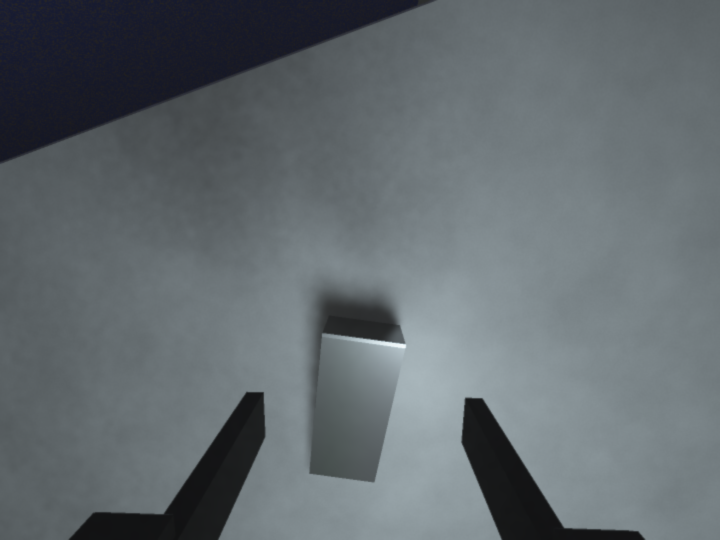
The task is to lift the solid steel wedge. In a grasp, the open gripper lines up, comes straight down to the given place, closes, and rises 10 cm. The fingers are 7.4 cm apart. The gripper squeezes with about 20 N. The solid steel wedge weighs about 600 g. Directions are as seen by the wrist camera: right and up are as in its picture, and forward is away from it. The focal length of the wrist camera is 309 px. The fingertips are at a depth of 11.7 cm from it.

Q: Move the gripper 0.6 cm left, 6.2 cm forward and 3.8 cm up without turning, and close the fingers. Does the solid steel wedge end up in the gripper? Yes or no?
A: No

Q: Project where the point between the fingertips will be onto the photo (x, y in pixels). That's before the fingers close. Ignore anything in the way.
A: (352, 299)

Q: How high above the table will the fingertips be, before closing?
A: 0.7 cm
